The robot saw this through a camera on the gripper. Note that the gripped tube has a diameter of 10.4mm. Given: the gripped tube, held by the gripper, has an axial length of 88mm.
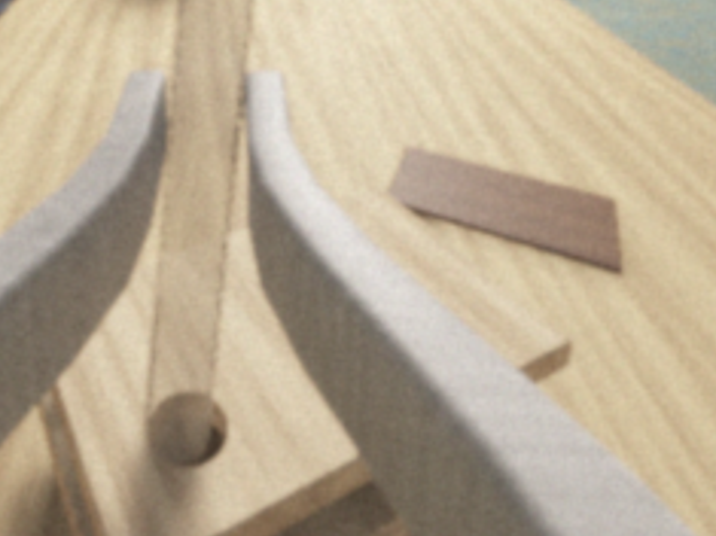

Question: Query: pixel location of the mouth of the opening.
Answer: [188, 427]
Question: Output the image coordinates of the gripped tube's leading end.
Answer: [175, 429]
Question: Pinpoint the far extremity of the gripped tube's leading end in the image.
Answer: [176, 398]
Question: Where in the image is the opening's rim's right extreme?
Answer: [229, 426]
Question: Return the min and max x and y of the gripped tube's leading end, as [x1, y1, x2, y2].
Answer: [142, 398, 209, 464]
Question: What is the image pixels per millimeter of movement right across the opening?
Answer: 6.4
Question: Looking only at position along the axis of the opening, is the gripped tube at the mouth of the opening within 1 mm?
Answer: Yes
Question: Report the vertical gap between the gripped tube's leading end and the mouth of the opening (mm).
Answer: 1 mm
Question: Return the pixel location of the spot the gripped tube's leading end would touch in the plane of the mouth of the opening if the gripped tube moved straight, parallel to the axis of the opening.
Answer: [175, 433]
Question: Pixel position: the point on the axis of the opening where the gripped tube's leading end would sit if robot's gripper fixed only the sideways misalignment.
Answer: [188, 423]
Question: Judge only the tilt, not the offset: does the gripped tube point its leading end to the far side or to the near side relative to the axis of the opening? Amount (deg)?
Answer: 0 deg
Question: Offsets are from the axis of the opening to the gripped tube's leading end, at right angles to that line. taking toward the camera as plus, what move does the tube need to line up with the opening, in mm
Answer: -1 mm
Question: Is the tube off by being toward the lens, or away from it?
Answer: Toward the lens, 1 mm.
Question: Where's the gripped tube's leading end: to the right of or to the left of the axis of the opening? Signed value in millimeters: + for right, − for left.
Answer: -2
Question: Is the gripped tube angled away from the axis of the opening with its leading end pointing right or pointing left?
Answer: Left
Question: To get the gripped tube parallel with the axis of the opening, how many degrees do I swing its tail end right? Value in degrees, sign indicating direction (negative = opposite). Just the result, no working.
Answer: -5
